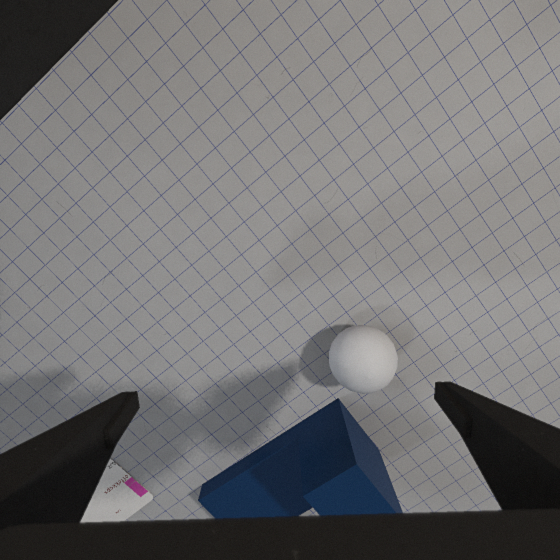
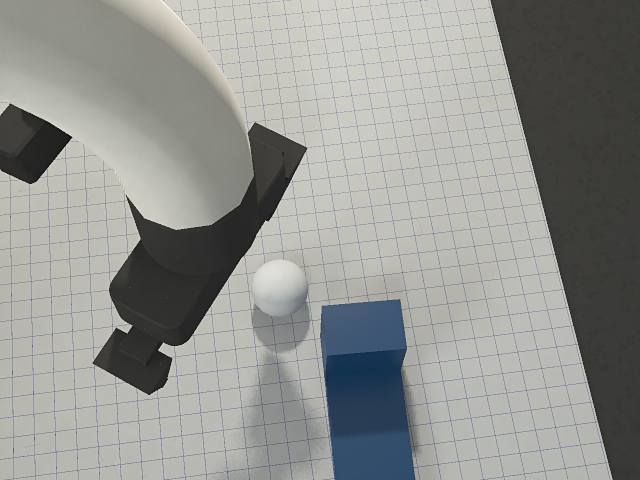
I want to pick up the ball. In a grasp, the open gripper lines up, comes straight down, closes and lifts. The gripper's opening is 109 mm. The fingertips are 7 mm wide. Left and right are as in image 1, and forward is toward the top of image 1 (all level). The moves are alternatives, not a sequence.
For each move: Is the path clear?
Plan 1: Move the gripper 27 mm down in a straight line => Yes
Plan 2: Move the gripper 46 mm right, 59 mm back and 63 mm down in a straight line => Yes
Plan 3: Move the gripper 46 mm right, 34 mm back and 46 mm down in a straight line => Yes
